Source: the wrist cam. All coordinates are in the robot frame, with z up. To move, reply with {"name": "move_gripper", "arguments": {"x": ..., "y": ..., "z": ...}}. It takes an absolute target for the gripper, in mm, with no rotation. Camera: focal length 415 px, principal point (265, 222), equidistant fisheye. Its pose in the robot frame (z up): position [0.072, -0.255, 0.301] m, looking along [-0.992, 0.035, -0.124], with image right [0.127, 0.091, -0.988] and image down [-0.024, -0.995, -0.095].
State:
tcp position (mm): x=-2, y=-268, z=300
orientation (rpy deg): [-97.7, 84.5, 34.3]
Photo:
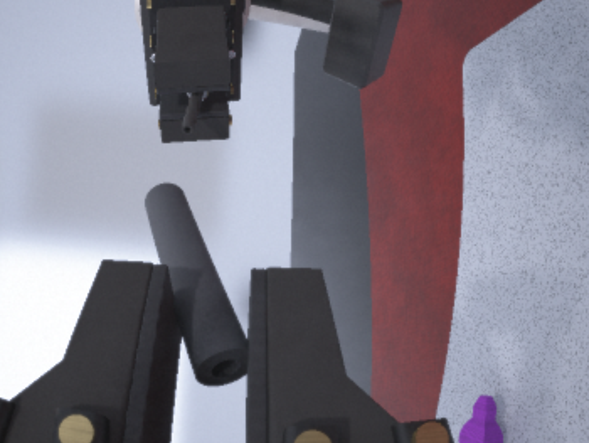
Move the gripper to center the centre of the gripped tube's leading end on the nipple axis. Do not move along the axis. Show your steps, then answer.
Now at x=-2, y=-268, z=300
Move by x=0, y=0, z=-2
x: -2 + 0 = -2
y: -268 + 0 = -268
z: 300 - 2 = 298
Answer: {"name": "move_gripper", "arguments": {"x": -2, "y": -268, "z": 298}}
